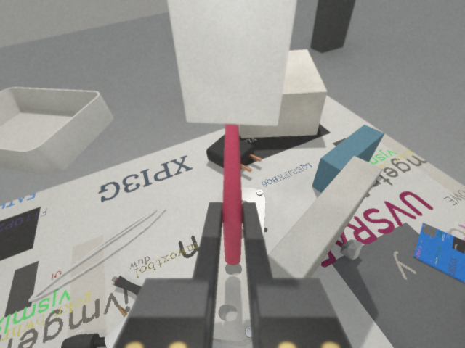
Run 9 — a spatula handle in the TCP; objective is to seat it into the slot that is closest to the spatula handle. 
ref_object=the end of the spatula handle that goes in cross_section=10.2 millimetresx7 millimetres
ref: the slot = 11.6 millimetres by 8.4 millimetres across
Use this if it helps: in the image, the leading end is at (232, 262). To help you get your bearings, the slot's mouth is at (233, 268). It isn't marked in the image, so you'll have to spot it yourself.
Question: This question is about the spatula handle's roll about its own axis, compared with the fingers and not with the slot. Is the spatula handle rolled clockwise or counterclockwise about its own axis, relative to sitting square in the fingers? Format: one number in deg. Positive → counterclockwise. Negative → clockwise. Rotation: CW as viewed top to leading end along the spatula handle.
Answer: -5

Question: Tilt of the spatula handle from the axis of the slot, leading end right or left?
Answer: left

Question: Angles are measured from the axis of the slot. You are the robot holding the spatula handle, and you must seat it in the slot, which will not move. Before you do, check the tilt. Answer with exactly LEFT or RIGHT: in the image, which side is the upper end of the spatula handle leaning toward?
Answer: RIGHT

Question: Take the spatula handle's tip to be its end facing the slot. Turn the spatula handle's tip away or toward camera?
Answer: away

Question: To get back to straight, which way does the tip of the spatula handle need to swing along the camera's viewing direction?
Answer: Away from the camera

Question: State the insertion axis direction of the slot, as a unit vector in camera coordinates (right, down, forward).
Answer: [0.09, 0.65, 0.75]

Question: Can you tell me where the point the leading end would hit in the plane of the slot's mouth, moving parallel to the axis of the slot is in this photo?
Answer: (234, 267)

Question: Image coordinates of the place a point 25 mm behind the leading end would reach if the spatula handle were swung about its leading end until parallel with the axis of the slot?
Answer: (228, 246)

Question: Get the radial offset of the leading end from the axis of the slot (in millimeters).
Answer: 1
